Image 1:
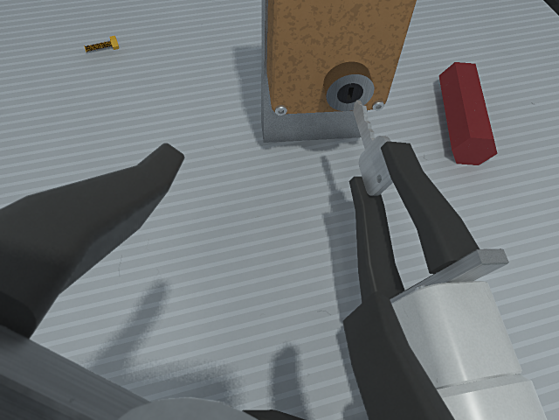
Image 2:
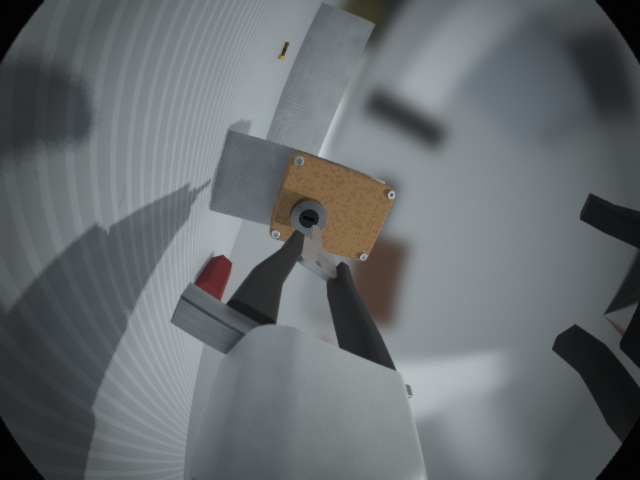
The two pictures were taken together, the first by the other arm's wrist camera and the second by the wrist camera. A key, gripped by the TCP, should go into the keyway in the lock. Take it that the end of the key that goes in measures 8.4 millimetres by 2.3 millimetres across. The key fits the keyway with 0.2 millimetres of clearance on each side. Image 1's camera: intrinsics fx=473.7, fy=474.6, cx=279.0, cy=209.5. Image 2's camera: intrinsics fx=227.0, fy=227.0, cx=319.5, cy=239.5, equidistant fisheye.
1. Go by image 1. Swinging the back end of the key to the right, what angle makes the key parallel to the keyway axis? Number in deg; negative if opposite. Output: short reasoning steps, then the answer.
Leading end at (357, 102)
50 mm back along its center line: (383, 184)
If it were straight, that would be at (378, 177)
The difference has a component of 3.5 px to the right
At about 2.18 px/mm, that's 3.5 / 2.18 = 1.6 mm
Its back end leans asin(1.6 / 50) = 2° that way, so its leading end points to the left
=> -2
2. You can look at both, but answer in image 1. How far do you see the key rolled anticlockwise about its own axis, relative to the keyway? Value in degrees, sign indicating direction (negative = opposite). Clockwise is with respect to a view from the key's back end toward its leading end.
-19
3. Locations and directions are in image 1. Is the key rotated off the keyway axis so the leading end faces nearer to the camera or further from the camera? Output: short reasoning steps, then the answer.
Leading end at (357, 102)
50 mm back along its center line: (383, 184)
If it were straight, that would be at (378, 177)
The difference has a component of 9.2 px further from the camera
At about 1.21 px/mm, that's 9.2 / 1.21 = 7.6 mm
Its back end leans asin(7.6 / 50) = 9° that way, so its leading end points nearer to the camera
=> nearer
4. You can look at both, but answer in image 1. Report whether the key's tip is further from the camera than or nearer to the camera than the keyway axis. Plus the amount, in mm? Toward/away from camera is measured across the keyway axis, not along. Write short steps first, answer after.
Image 1: leading end at (357, 102), keyway at (350, 93)
Image 2: leading end at (317, 227), keyway at (308, 218)
Let g be the gap along the axis, d the offset away from image 1's camera, and s the offset to the right in image 1
s ≈ 2.6 mm
In image 1 it looks 5.3 mm out along the axis: 0.7 g + 0.71 d = 5.3
In image 2 it looks 3.2 mm across the axis (right is positive): -0.96 d - 0.28 s = 3.2
Solving: g = 11.7 mm, d = -4.1 mm
=> nearer, 4.1 mm
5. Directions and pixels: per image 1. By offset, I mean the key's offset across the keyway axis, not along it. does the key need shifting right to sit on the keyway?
no
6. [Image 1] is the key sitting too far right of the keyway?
yes
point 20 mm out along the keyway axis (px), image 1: (357, 120)
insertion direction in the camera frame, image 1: [-0.10, -0.83, 0.55]
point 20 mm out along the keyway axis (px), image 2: (312, 229)
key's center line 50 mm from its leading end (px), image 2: (316, 269)
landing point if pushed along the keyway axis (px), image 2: (314, 221)
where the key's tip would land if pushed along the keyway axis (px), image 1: (353, 86)
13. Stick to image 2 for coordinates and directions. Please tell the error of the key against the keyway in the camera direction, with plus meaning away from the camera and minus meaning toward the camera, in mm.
+3.7 mm
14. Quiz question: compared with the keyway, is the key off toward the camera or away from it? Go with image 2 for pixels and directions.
Away from it
